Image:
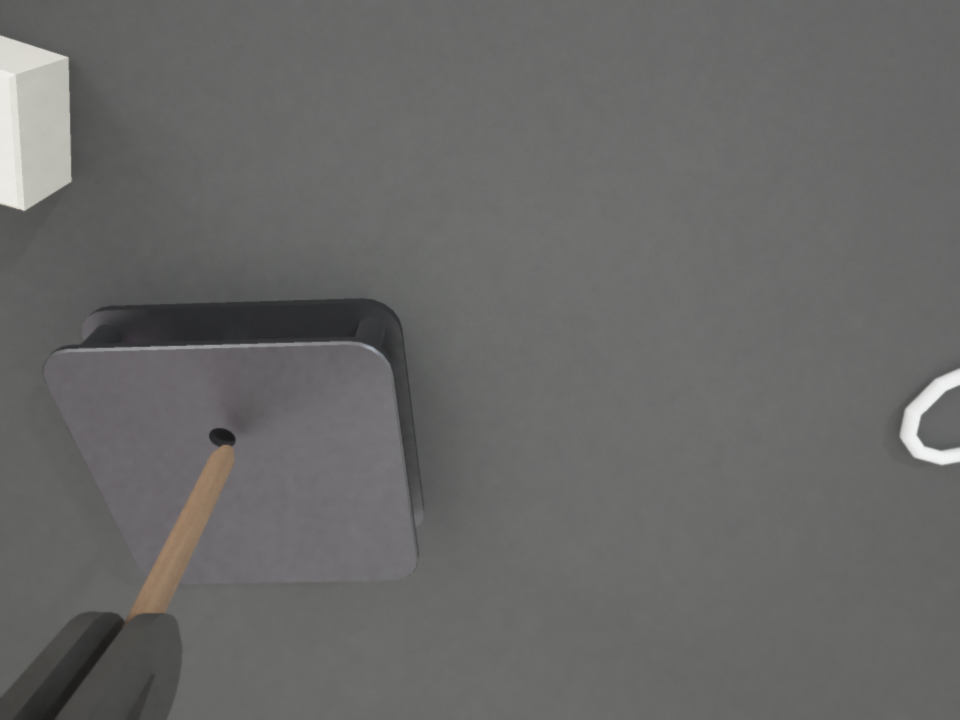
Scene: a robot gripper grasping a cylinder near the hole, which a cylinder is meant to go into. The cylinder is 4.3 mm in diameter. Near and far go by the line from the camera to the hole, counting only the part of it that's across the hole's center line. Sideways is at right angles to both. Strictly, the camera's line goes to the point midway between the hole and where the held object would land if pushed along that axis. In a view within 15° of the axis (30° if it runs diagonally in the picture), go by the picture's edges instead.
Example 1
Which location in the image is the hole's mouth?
[222, 438]
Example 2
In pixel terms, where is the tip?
[227, 449]
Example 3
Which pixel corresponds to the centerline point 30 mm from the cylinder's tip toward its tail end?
[159, 587]
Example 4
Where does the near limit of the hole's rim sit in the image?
[226, 429]
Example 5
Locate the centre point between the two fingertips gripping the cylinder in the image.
[142, 633]
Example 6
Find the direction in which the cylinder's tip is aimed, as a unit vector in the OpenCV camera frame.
[0.01, -0.56, 0.83]
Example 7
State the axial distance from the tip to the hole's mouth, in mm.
3.5 mm
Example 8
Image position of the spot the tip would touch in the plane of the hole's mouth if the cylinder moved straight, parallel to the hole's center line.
[233, 437]
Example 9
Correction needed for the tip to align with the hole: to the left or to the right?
left
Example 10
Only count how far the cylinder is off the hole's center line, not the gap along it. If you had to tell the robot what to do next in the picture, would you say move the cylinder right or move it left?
I'd say move it left.
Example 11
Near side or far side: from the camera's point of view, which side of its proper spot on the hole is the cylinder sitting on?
Near side
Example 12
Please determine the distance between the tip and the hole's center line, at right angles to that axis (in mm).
2.1 mm
